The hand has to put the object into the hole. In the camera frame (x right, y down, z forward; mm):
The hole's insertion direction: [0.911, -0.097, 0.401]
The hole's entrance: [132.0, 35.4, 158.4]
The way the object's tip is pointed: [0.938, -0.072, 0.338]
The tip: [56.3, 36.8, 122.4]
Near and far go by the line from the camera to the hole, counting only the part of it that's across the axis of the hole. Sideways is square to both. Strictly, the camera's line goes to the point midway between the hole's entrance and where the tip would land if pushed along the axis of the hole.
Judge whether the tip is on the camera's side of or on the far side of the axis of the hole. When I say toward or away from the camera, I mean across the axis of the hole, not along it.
Camera's side
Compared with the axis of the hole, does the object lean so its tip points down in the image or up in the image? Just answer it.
Down
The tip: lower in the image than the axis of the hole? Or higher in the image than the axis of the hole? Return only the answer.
Higher
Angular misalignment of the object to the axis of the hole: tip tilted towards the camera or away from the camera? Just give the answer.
Towards
